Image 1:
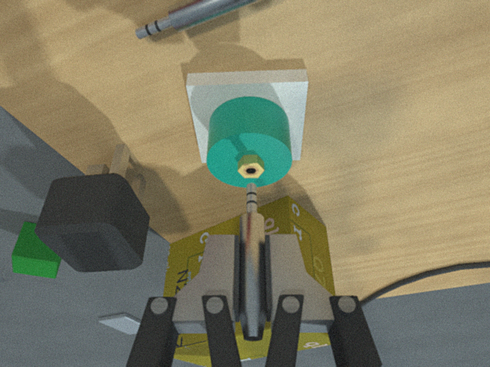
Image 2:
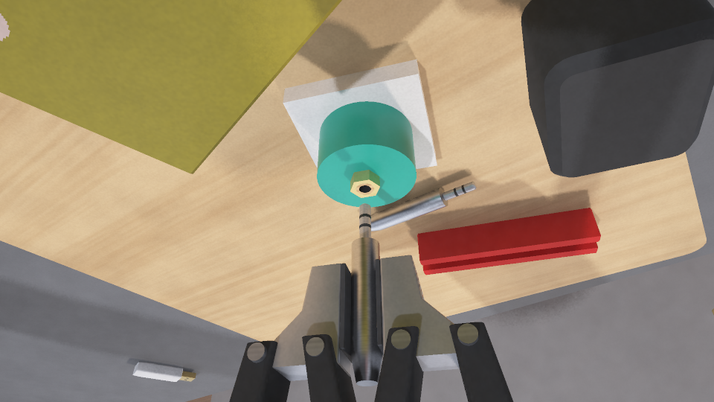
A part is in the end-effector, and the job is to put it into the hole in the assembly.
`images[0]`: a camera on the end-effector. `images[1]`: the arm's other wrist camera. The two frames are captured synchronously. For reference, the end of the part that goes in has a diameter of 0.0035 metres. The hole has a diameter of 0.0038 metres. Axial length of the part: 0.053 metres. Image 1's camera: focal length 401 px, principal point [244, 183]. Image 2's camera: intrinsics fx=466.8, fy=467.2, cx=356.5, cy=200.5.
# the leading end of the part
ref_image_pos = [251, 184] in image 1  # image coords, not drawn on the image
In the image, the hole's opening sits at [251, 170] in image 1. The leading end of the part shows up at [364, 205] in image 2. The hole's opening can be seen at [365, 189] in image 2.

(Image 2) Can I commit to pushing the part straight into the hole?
Yes. It's lined up and straight, so push it straight in.
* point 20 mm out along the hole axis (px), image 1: [251, 217]
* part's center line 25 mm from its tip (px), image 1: [252, 248]
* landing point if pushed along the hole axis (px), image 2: [364, 189]
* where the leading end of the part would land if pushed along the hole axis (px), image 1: [251, 170]
